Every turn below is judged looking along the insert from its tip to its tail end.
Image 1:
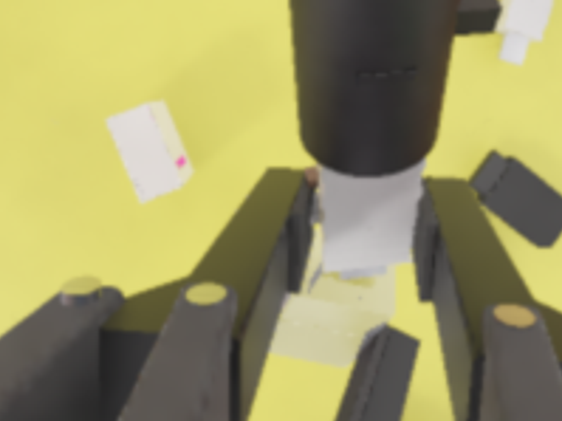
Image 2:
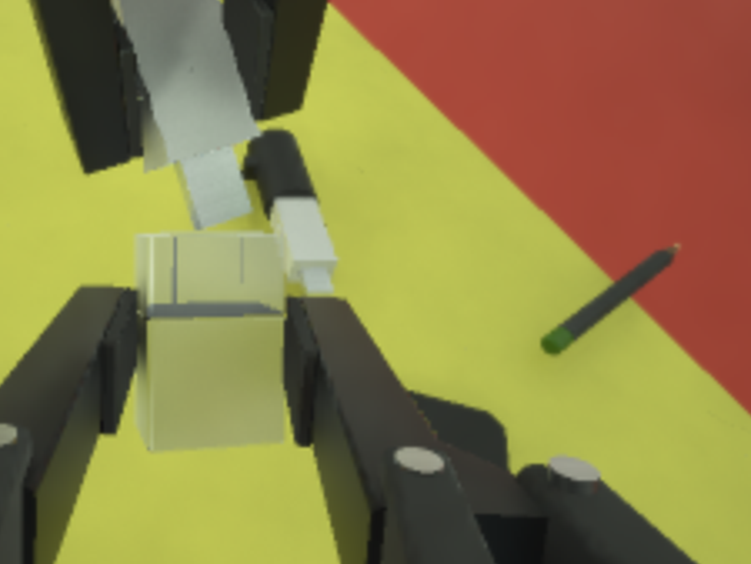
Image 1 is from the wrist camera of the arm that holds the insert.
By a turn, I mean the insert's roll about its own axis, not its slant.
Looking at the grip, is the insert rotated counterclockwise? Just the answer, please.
no
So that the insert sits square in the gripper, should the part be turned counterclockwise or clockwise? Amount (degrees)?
counterclockwise, 11°
